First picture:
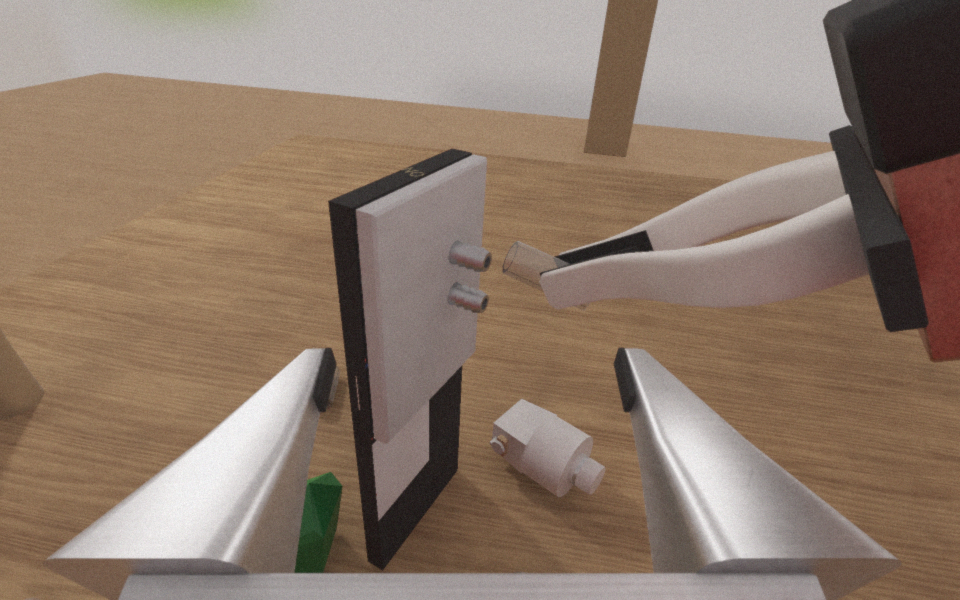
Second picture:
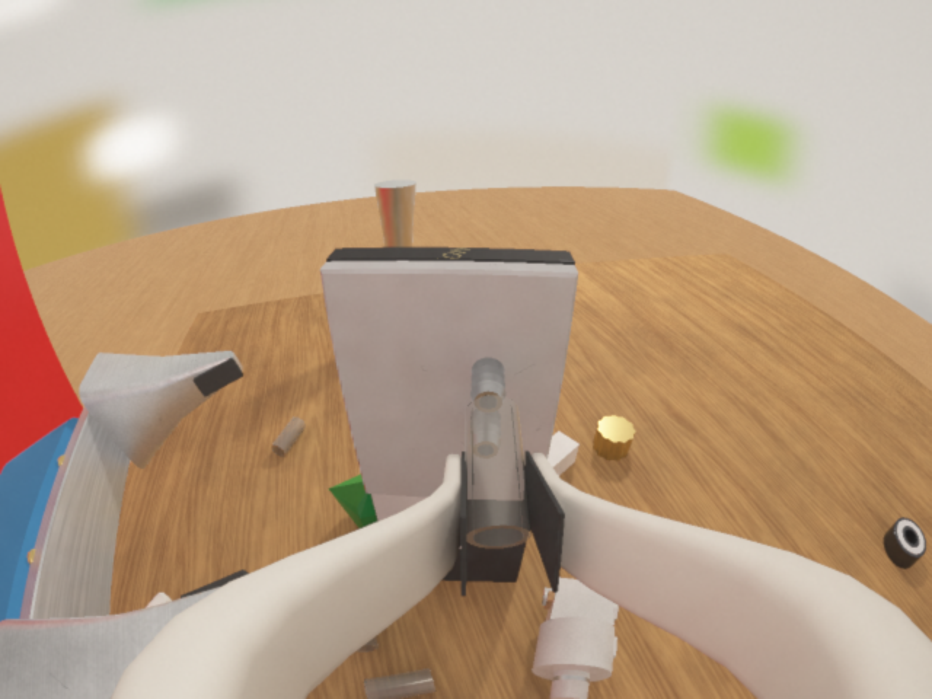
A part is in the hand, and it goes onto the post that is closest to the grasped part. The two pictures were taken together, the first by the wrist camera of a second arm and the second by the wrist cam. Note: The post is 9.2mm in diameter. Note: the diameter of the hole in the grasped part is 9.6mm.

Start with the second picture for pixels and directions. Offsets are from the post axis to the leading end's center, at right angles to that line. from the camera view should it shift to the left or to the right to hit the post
to the left
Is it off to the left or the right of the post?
right
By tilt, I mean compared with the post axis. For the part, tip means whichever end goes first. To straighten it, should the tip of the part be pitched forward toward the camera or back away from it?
The tip should be pitched back away from the camera.
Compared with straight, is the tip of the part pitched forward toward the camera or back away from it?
The tip is pitched forward toward the camera.
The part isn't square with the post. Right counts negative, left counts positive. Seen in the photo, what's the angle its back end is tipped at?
-2°
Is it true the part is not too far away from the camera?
Yes
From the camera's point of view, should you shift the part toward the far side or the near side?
The far side
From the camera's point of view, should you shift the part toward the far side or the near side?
The far side
